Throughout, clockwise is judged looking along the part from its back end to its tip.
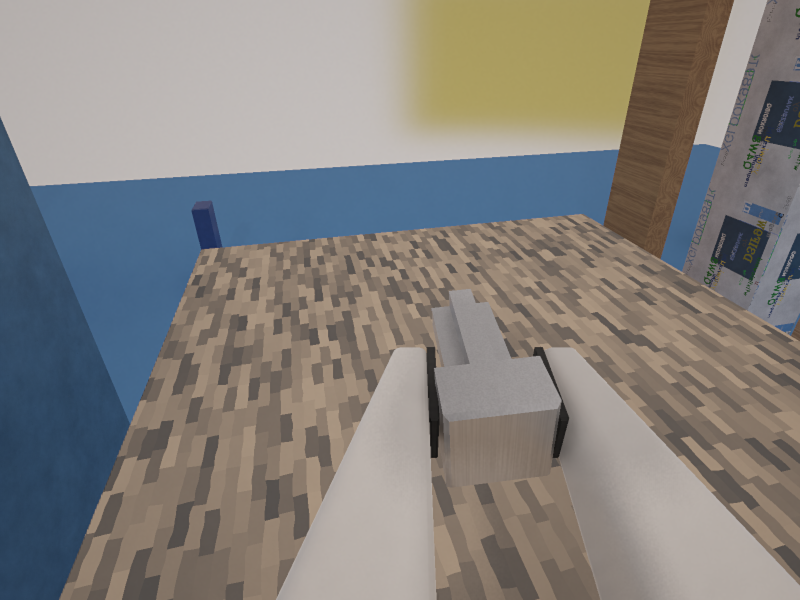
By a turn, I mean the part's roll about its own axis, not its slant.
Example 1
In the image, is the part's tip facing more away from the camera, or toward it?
away
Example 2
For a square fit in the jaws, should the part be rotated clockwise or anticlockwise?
clockwise
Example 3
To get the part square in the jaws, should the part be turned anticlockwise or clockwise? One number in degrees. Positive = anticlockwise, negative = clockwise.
-4
